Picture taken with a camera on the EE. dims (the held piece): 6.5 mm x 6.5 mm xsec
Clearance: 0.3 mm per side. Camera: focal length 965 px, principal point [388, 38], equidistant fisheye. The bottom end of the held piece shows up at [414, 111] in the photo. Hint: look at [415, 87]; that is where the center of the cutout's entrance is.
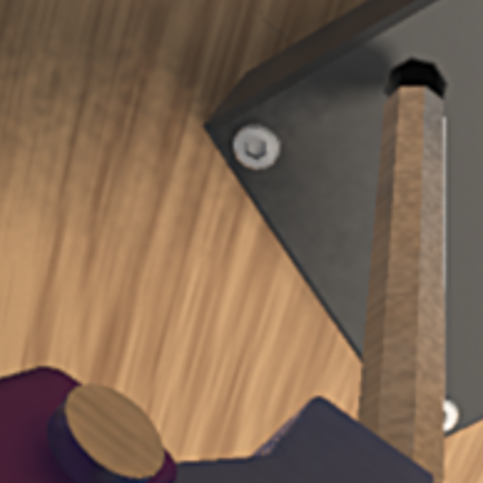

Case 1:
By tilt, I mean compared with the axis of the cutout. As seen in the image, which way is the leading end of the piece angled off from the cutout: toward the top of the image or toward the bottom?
top
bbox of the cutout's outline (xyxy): [385, 58, 445, 116]
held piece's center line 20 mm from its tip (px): [409, 228]
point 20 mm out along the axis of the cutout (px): [413, 133]
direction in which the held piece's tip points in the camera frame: [0.04, -0.50, 0.87]
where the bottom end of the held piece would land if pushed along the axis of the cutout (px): [415, 88]
